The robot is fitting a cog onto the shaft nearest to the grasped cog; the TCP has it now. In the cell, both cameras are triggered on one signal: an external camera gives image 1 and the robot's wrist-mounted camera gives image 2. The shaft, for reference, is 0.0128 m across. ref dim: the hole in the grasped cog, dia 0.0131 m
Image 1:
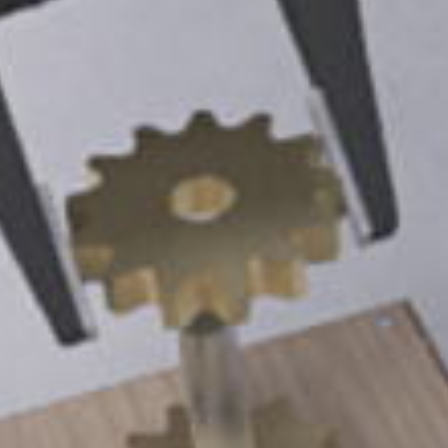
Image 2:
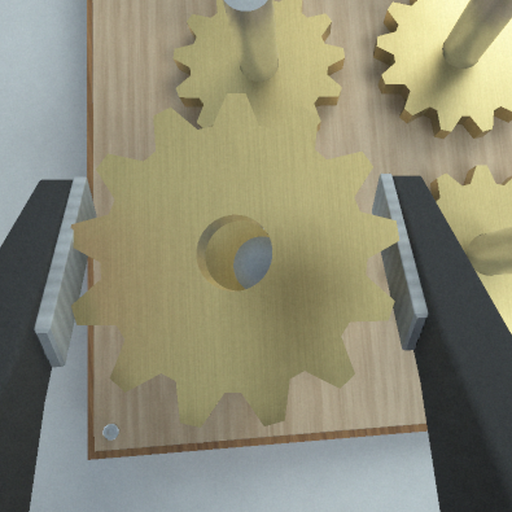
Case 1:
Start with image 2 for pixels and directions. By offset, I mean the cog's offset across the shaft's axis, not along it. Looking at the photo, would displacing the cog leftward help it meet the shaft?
No
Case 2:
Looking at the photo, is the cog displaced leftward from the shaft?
Yes
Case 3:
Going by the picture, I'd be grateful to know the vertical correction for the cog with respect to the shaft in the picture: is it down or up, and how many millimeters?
Down, 1.0 mm
